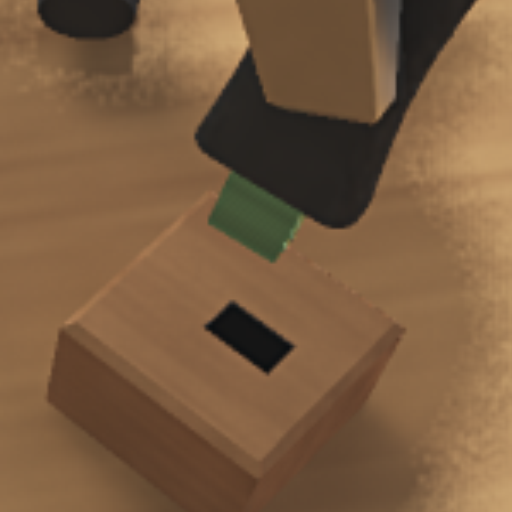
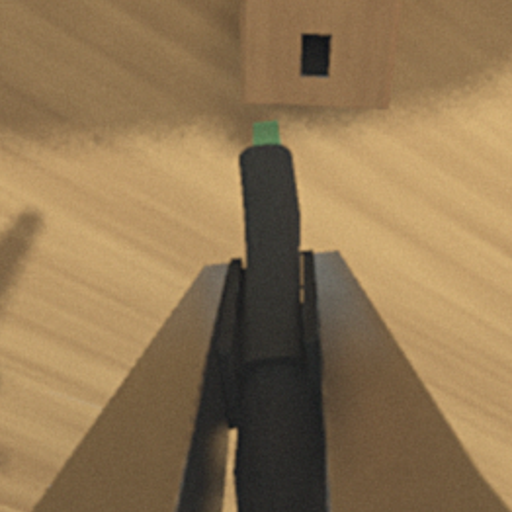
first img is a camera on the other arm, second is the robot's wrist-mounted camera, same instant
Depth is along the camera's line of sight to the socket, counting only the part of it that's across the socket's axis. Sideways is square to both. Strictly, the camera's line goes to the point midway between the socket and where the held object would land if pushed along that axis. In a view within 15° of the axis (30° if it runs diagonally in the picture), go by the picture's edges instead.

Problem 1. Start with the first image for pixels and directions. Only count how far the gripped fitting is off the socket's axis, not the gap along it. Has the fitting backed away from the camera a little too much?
No

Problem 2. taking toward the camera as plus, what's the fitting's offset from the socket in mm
+4.9 mm

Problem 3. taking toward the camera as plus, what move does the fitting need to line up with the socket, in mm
-4.9 mm

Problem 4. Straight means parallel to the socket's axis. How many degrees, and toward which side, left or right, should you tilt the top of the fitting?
5 degrees, left

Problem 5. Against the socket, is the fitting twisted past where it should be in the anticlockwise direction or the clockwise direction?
anticlockwise

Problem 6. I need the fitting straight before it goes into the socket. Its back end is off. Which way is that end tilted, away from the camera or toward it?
Away from the camera.

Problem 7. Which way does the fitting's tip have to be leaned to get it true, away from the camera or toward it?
Away

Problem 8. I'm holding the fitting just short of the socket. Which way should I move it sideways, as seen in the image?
Right.

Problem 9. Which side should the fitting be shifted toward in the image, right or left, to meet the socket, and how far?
Right, 3.1 mm
